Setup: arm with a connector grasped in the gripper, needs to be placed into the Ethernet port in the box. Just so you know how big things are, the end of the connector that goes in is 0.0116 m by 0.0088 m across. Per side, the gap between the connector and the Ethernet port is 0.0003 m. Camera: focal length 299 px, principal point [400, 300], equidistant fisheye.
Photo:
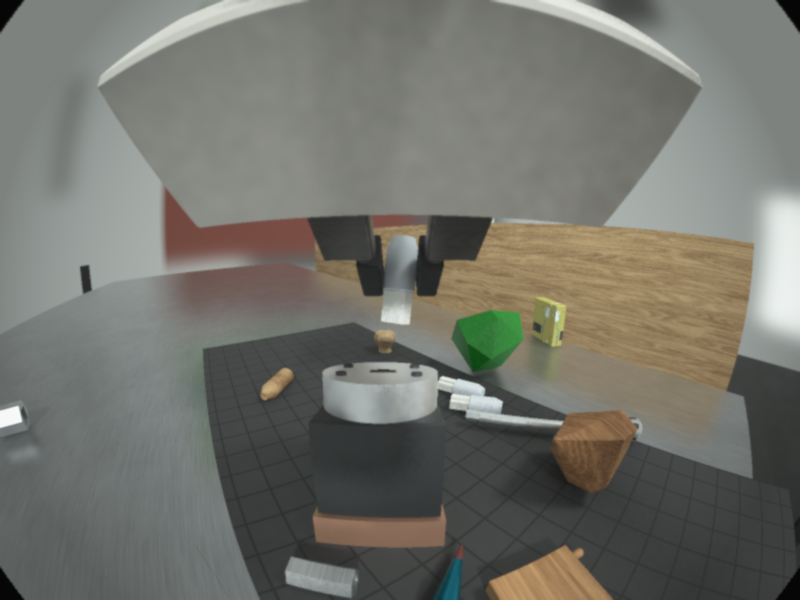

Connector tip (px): [395, 322]
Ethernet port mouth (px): [382, 371]
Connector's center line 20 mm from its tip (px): [399, 280]
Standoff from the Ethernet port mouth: 23 mm
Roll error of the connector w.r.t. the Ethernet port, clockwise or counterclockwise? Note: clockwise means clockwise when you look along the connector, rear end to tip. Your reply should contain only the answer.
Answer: Clockwise
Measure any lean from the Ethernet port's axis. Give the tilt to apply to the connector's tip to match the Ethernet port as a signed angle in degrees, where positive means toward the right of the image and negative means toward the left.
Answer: +6°
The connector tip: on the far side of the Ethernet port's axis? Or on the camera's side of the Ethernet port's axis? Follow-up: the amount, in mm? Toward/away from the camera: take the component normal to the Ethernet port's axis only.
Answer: Can't tell exactly from this view: probably between 9 mm to the camera's side and 2 mm to the far side. I'd look again from closer, or from another side.
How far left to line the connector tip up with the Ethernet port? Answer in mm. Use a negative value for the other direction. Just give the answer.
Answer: 6
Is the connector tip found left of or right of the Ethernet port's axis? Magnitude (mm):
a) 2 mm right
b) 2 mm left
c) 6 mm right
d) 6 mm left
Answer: c
